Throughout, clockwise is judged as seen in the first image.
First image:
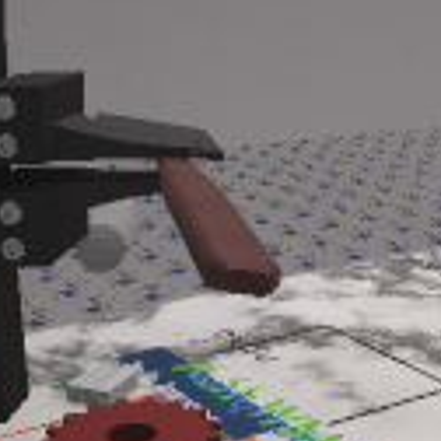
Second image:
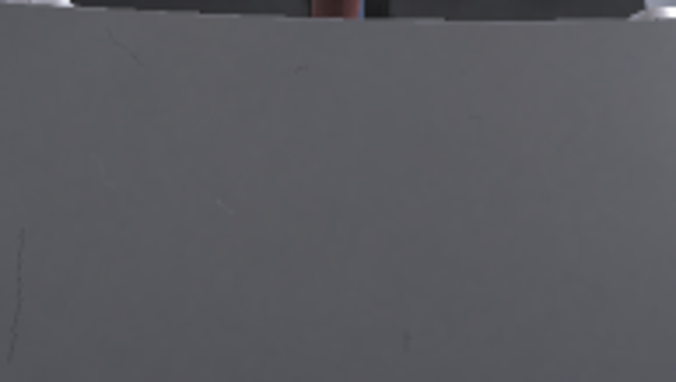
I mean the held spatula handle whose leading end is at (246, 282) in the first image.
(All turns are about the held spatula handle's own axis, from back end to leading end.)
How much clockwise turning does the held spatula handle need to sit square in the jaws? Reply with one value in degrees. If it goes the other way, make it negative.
-12
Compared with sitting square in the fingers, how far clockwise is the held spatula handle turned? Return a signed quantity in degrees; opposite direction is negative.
+12
